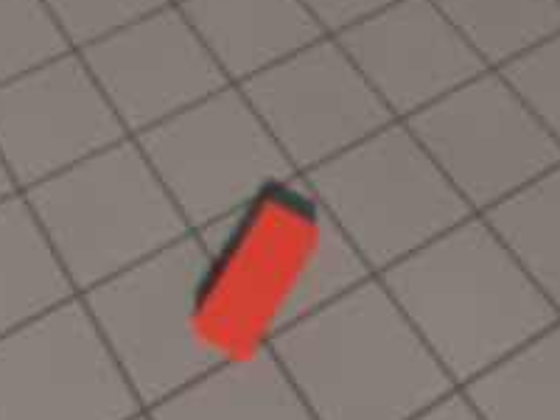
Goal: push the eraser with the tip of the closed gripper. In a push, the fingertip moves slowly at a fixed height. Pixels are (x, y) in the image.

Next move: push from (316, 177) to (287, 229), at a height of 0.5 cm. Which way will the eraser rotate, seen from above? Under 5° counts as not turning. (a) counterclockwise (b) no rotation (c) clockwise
b

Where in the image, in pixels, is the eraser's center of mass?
(257, 280)

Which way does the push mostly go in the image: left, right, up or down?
down
